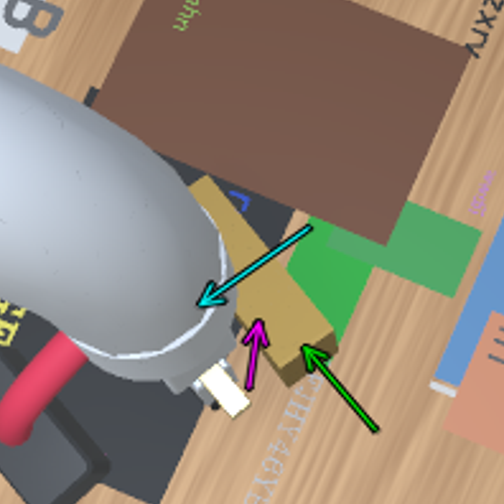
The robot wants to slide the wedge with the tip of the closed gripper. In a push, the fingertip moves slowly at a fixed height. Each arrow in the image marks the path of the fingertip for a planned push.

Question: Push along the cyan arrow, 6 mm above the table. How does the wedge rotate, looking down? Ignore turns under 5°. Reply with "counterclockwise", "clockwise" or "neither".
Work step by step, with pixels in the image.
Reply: The push goes from (308, 227) to (201, 304).
In the image, it goes mostly left.
The center of mass is at (263, 298). Projected to the push's height, it's at (265, 304).
The push's line passes above the center of mass.
Pushing left, above the center of mass, turns it counterclockwise.
Answer: counterclockwise
